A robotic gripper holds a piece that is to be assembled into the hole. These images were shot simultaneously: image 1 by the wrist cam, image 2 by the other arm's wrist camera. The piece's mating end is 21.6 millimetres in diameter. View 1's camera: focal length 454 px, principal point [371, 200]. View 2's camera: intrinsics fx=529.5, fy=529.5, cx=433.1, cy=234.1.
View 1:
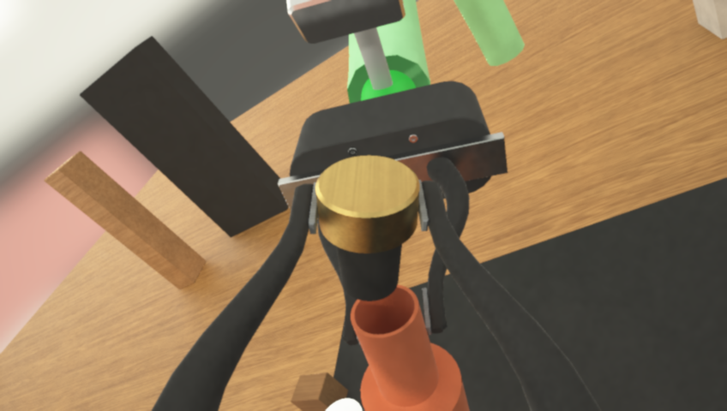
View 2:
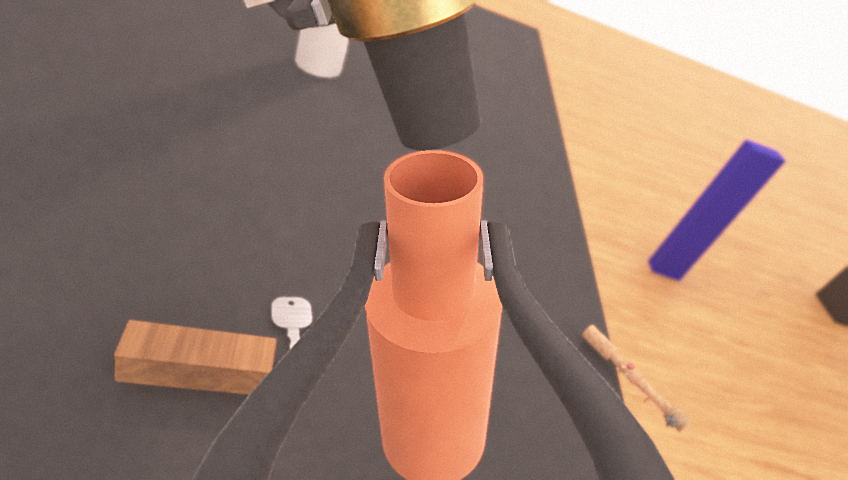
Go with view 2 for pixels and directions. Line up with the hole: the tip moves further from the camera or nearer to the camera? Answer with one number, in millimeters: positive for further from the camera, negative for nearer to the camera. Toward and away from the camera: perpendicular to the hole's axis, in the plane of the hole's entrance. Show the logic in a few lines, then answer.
View 2: tip at [440, 128], hole at [433, 176]
View 1: tip at [370, 278], hole at [384, 309]
Let g be the gap along the axis, d the offset away from view 2's camera, and s the offset to the right in view 2
s ≈ 1.5 mm
In view 2 it looks 11.2 mm out along the axis: 0.83 g + 0.57 d = 11.2
In view 1 it looks 11.2 mm out along the axis: 0.7 g - 0.69 d + 0.19 s = 11.2
Solving: g = 14.4 mm, d = -1.3 mm
Answer: 1.3

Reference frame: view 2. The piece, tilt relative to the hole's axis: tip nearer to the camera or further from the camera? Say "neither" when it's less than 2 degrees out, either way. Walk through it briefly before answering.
If it were straight, the piece would be seen about 61° from end-on
It's seen about 65° from end-on
Its back end leans 65 - 61 = 4° further from the camera, so its tip points nearer to the camera
Answer: Nearer

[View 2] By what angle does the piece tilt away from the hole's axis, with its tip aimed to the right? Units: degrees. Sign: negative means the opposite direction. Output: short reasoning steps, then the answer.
Tip at [440, 128]
20 mm back along its center line: [418, 44]
If it were straight, that would be at [440, 43]
The difference has a component of 22.8 px to the left
At about 4.74 px/mm, that's 22.8 / 4.74 = 4.8 mm
Its back end leans asin(4.8 / 20) = 14° that way, so its tip points to the right
Answer: 14

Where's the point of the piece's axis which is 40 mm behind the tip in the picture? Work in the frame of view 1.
[367, 185]

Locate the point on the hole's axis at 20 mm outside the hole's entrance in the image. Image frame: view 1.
[369, 268]

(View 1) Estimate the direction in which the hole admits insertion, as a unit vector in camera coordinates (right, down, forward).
[0.25, 0.81, 0.53]

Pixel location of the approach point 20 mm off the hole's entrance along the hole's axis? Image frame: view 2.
[433, 104]

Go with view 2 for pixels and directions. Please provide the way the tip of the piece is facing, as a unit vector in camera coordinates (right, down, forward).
[0.24, 0.78, 0.58]

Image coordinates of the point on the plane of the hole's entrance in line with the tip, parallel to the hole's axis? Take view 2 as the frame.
[439, 179]

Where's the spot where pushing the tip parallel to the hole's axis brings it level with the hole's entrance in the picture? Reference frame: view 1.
[380, 307]
